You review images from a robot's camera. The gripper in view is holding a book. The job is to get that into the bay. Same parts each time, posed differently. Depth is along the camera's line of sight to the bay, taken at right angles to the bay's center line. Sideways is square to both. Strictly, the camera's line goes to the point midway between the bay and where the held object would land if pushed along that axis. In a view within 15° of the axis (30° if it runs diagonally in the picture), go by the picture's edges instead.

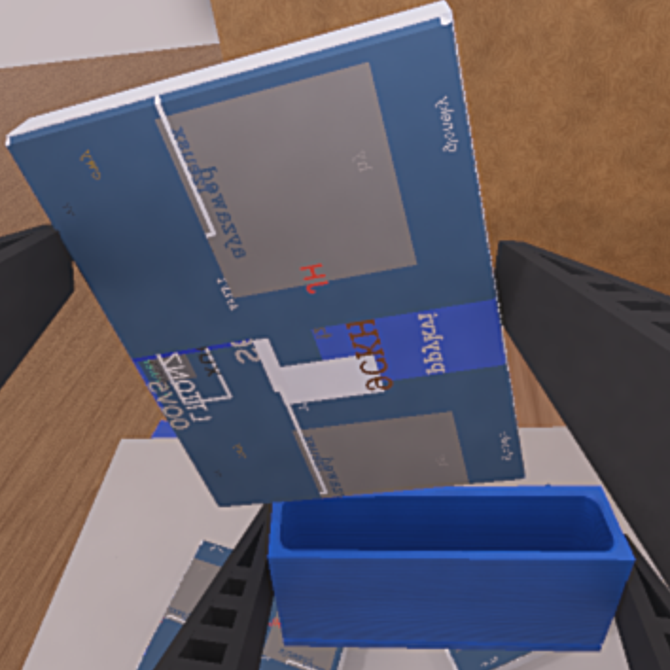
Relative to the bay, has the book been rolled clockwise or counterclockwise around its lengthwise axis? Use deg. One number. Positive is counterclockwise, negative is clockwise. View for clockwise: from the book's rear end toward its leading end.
-3

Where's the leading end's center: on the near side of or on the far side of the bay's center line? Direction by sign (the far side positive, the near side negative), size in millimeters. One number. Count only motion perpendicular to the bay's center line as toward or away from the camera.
1.7
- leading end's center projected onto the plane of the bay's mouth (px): (363, 505)
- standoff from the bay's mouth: 10.4 mm

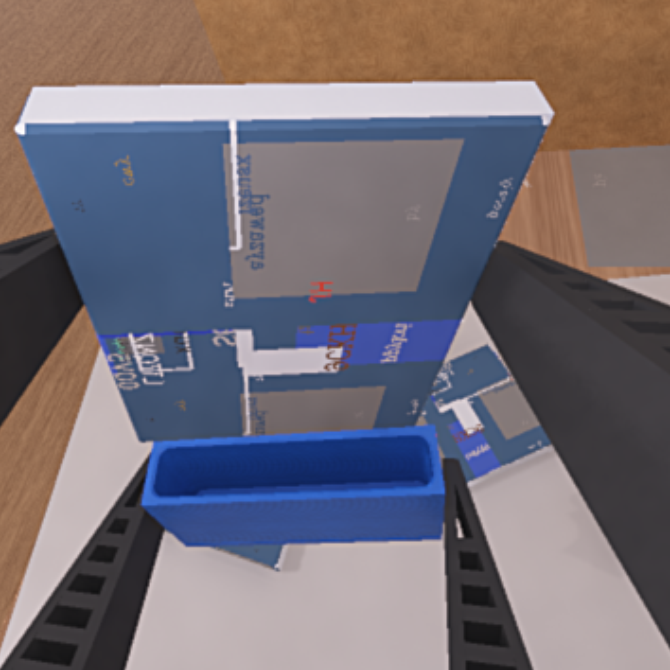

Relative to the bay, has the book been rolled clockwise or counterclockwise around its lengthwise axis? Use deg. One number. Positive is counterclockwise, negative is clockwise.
5

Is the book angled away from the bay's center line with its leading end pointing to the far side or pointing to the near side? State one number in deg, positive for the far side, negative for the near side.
5

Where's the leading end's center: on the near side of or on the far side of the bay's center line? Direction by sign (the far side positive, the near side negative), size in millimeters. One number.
7.0
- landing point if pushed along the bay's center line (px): (287, 438)
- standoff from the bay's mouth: 13.4 mm

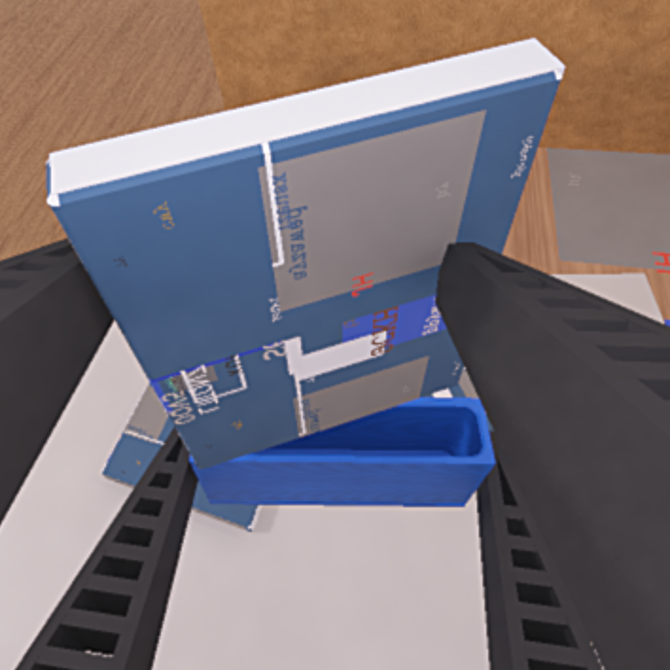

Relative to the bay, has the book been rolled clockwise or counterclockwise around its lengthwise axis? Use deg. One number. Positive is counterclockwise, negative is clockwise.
18

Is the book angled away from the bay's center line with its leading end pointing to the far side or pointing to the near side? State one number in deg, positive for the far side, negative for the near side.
0

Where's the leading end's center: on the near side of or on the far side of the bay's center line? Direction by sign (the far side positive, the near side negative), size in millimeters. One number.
1.5
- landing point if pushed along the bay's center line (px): (327, 421)
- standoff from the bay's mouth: 7.2 mm

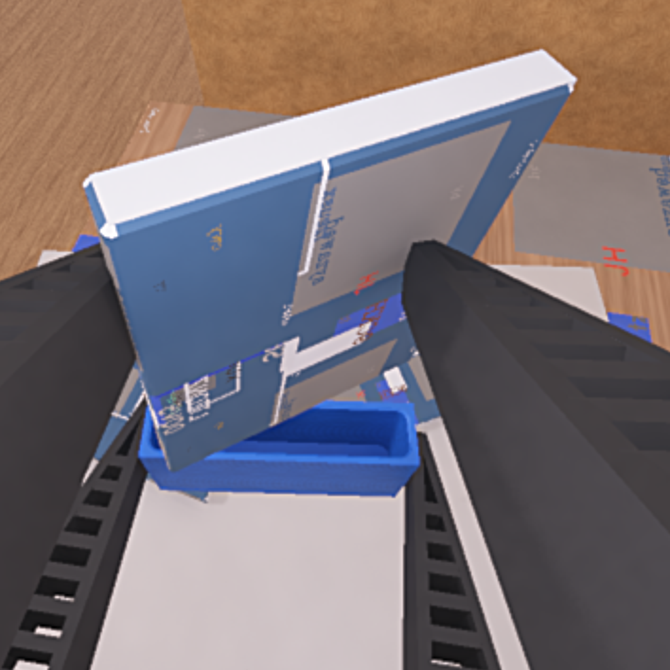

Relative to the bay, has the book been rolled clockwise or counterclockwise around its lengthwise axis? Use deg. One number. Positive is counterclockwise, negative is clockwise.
28

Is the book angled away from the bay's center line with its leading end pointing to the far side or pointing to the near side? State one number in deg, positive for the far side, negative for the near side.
-1

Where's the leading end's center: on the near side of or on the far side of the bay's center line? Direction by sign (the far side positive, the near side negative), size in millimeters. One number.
2.4
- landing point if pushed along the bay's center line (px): (290, 421)
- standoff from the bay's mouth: 20.1 mm

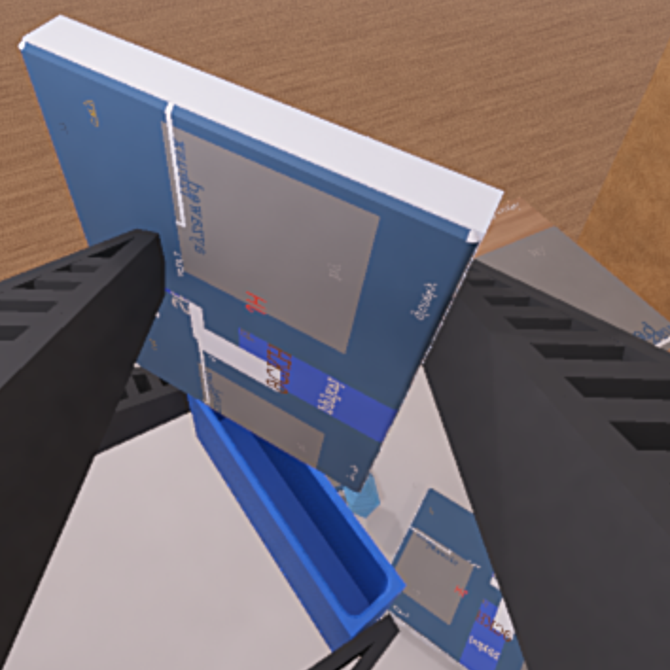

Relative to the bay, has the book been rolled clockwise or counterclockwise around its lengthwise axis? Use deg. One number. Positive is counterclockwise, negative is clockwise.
25

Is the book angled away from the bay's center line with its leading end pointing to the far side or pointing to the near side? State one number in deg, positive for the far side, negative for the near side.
3

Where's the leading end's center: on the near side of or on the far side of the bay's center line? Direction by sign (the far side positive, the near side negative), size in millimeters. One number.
10.5
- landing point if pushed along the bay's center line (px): (246, 437)
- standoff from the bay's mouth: 20.0 mm

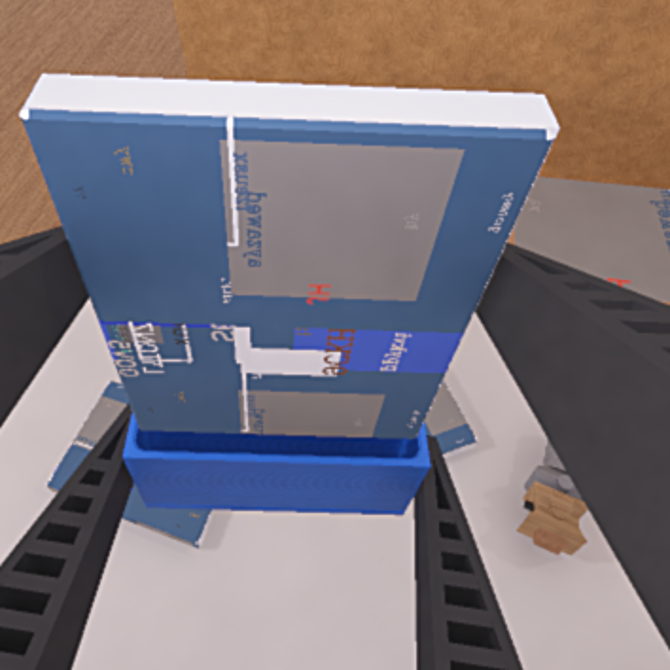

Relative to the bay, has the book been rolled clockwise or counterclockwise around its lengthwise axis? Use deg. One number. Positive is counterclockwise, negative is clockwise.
0

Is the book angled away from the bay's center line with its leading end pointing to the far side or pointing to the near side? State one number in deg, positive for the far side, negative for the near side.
0

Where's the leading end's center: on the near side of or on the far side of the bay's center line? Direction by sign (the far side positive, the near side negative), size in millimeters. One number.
0.0
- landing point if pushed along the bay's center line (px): (278, 428)
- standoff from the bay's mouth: 6.3 mm

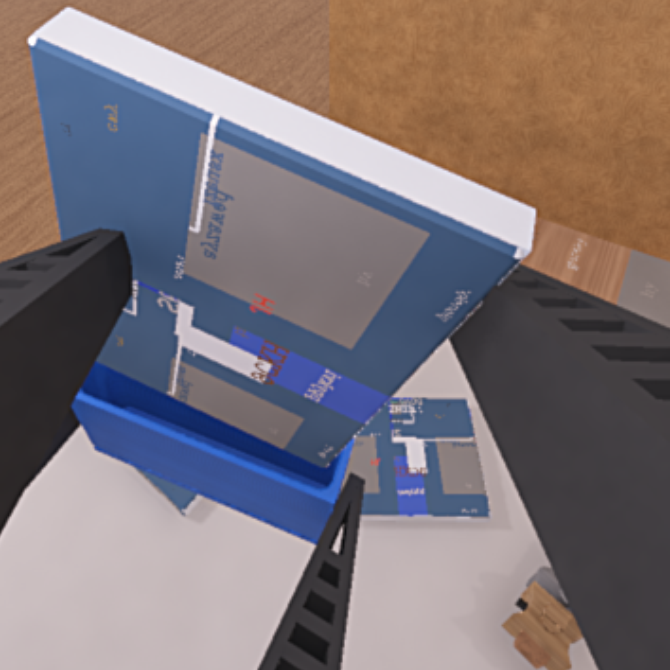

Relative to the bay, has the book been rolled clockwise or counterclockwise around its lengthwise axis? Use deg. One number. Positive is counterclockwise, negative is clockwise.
1

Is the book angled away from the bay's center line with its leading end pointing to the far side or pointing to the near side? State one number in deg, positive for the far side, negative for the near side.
8

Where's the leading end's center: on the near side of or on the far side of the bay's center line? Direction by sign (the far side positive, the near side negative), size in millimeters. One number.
1.4
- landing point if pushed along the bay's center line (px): (209, 409)
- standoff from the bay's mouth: 8.8 mm

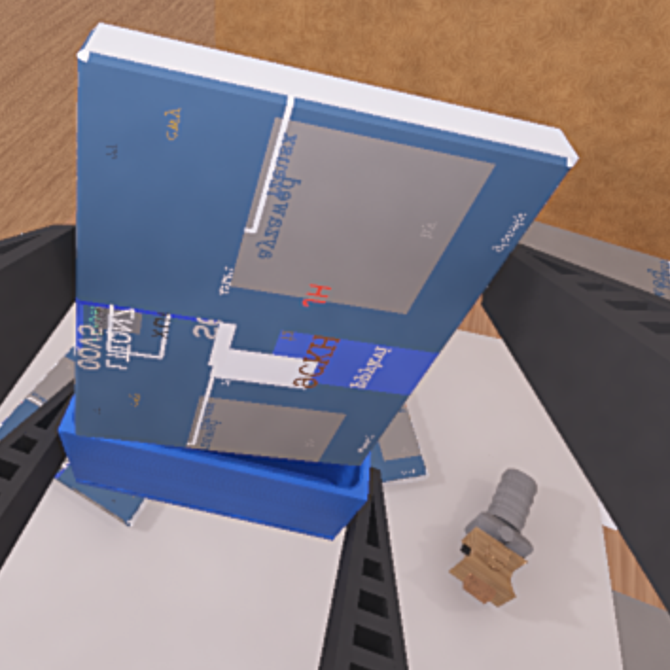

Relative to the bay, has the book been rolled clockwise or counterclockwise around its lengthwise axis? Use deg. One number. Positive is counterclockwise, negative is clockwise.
9

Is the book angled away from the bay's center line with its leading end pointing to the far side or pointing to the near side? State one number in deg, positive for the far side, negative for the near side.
-7

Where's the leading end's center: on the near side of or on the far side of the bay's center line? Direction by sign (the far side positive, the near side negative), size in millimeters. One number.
-3.1
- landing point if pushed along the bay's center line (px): (223, 443)
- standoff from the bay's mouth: 5.3 mm
